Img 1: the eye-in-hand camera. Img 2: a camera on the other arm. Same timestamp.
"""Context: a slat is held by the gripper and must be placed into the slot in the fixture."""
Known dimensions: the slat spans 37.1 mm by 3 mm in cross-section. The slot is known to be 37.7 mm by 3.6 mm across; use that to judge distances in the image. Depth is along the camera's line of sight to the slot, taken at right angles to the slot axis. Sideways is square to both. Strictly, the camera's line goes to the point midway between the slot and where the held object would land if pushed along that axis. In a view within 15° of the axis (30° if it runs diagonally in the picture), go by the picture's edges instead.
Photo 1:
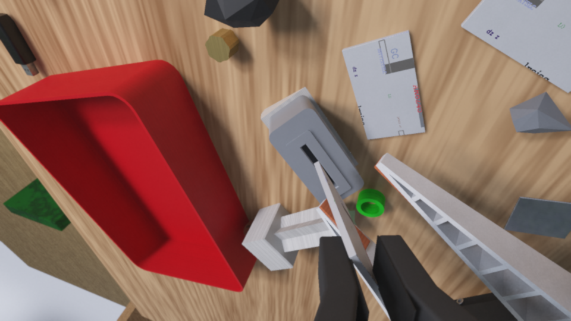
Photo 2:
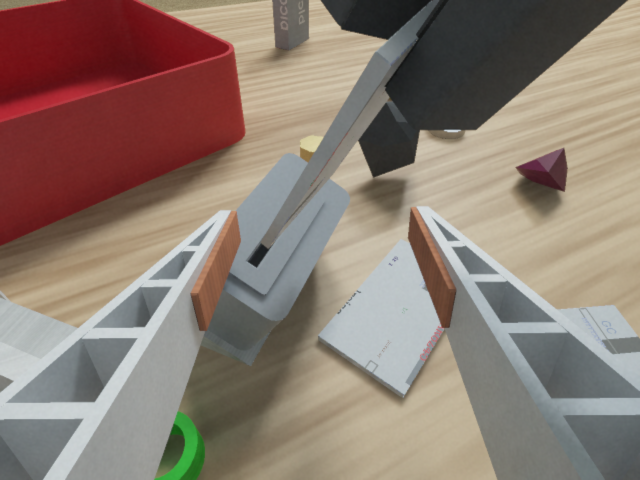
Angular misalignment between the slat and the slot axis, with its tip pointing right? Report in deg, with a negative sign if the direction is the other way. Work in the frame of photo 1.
-2
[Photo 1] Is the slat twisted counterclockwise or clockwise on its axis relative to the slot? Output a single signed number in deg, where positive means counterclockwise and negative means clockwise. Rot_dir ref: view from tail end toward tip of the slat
-5
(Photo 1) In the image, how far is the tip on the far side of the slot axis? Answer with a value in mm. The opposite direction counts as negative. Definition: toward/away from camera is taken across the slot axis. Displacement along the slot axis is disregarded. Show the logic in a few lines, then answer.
Photo 1: tip at [329, 183], slot at [320, 167]
Photo 2: tip at [299, 205], slot at [279, 226]
Let g be the gap along the axis, d the offset away from photo 1's camera, and s the offset to the right in photo 1
s ≈ 2.4 mm
In photo 1 it looks 10.9 mm out along the axis: 0.48 g + 0.88 d - 0.01 s = 10.9
In photo 2 it looks 8.9 mm out along the axis: 0.63 g - 0.75 d - 0.22 s = 8.9
Solving: g = 18.0 mm, d = 2.6 mm
Answer: 2.6
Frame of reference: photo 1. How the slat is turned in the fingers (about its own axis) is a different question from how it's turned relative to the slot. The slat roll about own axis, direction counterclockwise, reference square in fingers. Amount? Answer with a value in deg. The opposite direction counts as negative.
30
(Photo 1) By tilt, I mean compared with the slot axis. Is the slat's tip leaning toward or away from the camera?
It's leaning toward the camera.
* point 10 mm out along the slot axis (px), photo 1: [322, 175]
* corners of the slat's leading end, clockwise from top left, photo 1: [313, 163], [318, 160], [344, 202], [340, 204]
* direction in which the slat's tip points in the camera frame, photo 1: [-0.12, -0.53, 0.84]
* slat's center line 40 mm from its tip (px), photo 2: [359, 118]
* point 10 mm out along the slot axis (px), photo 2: [290, 210]
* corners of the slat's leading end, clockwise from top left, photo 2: [326, 168], [333, 174], [268, 249], [260, 242]
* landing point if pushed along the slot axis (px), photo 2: [279, 234]
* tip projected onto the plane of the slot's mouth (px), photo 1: [324, 169]
